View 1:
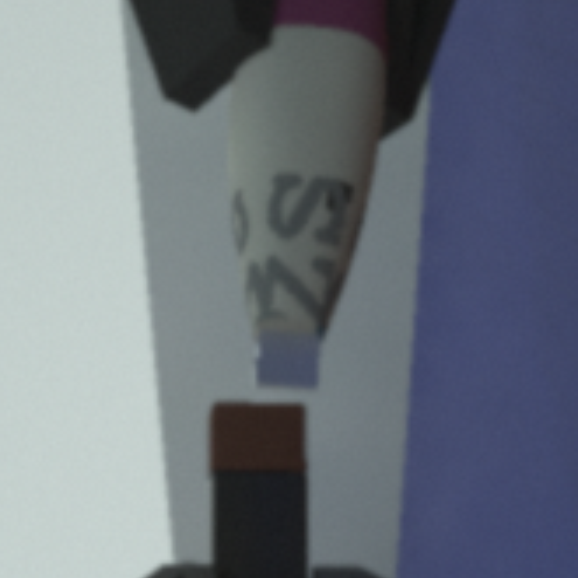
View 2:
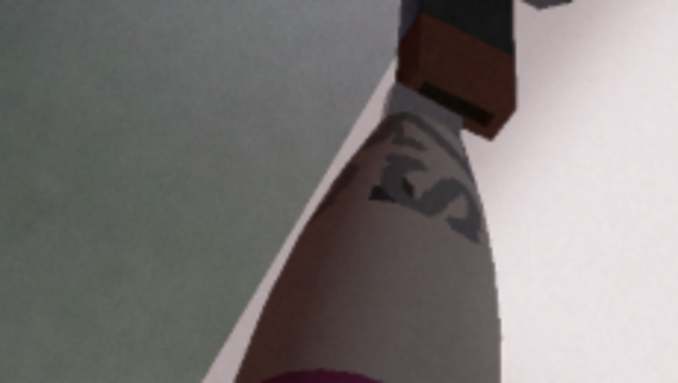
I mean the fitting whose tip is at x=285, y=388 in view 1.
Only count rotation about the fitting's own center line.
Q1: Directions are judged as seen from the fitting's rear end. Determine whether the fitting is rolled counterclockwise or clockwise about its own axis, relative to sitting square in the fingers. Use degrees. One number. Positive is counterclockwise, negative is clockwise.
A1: -32

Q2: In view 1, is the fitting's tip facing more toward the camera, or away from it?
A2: Toward

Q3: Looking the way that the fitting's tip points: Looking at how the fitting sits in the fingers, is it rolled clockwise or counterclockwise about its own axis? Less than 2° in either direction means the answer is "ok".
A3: Clockwise
